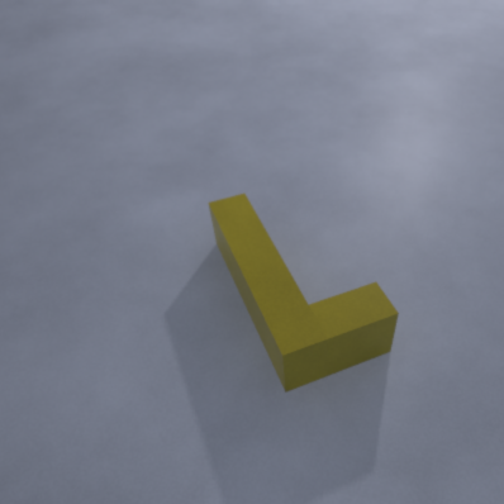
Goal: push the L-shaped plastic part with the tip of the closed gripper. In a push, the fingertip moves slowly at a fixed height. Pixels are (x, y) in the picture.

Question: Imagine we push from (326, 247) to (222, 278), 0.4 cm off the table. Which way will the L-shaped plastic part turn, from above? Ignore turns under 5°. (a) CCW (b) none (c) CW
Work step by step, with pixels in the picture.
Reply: In the picture, it goes mostly left.
The center of mass is at (283, 294). Projected to the push's height, it's at (284, 305).
The push's line passes above the center of mass.
Pushing left, above the center of mass, turns it counterclockwise.
Answer: a
